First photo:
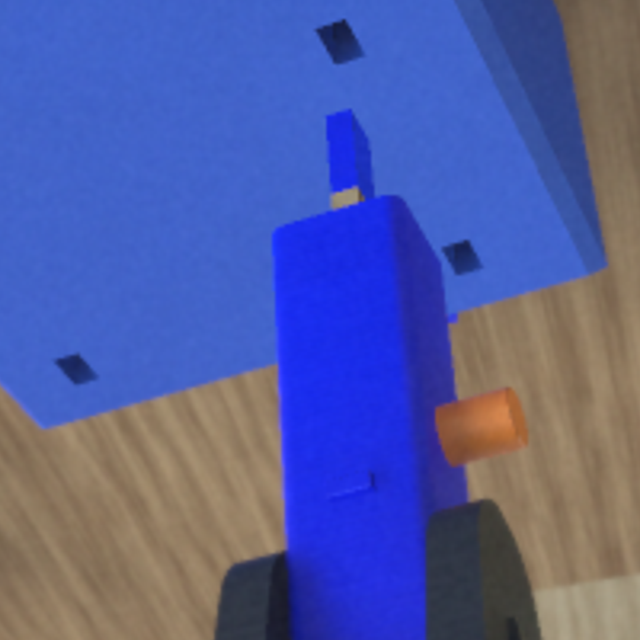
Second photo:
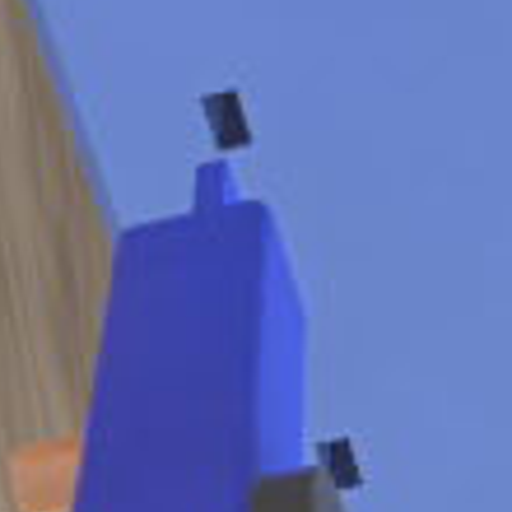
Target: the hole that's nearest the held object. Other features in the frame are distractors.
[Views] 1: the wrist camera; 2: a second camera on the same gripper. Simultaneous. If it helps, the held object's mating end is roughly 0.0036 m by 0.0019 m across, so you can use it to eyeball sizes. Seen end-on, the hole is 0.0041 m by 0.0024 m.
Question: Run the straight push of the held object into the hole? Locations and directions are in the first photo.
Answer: Yes. It's lined up and straight, so slide it straight in.

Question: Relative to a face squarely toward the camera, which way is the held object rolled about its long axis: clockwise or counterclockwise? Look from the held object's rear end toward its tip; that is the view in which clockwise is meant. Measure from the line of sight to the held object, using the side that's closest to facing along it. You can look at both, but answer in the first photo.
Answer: Counterclockwise
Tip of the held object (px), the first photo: (347, 127)
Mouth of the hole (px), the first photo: (340, 42)
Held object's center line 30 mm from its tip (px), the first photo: (378, 496)
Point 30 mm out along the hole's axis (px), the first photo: (368, 381)
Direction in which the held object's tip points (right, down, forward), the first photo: [-0.07, -0.75, 0.66]
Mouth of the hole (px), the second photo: (226, 120)
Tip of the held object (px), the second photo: (220, 185)
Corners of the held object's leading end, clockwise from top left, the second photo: (197, 163), (227, 156), (243, 206), (213, 213)
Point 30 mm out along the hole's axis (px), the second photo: (201, 386)
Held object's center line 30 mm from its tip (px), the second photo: (192, 482)
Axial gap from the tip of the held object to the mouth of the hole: 8.4 mm
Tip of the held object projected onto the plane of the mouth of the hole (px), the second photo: (226, 120)
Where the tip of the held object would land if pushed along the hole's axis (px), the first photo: (340, 42)
